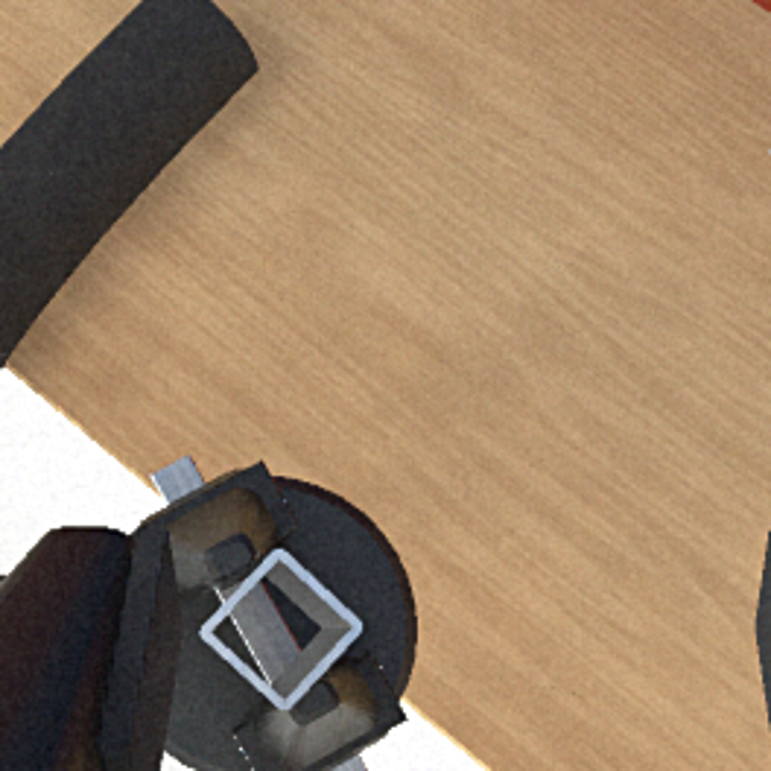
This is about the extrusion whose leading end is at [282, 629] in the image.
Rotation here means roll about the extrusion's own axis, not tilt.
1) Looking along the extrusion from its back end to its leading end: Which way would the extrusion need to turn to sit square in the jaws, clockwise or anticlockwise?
anticlockwise
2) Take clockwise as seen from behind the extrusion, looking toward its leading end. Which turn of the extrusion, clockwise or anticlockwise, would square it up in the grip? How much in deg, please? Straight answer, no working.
18° anticlockwise
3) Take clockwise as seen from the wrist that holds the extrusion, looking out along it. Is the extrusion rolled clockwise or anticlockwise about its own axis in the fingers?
clockwise
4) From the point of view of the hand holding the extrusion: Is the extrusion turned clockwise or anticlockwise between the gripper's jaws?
clockwise
